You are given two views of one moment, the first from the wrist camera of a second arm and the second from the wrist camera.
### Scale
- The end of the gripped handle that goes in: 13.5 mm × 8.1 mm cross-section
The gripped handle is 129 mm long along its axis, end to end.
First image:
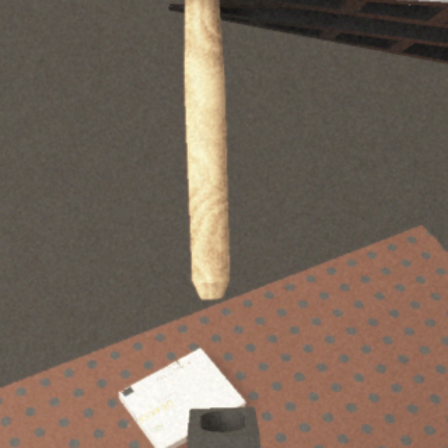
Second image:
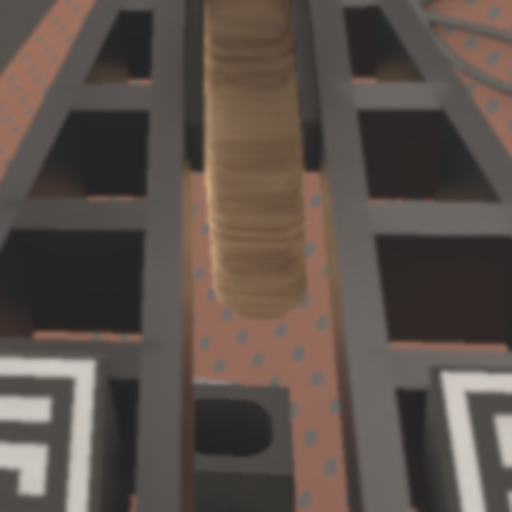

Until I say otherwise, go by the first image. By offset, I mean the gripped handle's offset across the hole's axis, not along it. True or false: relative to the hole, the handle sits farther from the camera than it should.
True

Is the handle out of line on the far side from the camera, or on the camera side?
On the far side from the camera, 6.5 mm.

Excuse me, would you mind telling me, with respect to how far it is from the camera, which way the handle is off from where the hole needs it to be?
Too far from the camera

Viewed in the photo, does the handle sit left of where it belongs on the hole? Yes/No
Yes

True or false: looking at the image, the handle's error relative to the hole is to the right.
False
